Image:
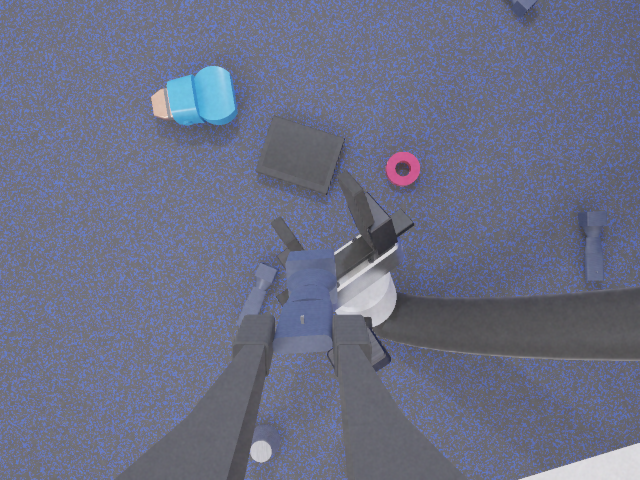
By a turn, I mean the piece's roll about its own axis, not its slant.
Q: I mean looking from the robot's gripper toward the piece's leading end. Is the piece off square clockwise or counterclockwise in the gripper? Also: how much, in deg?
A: Counterclockwise, 5°
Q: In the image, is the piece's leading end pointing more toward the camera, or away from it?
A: Away
